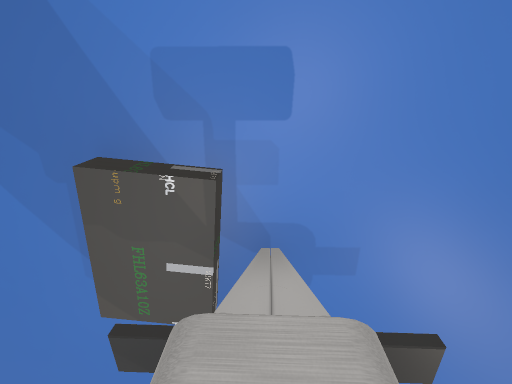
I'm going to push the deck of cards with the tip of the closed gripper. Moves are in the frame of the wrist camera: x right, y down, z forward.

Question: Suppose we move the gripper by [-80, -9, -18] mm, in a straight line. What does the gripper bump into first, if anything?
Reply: The deck of cards
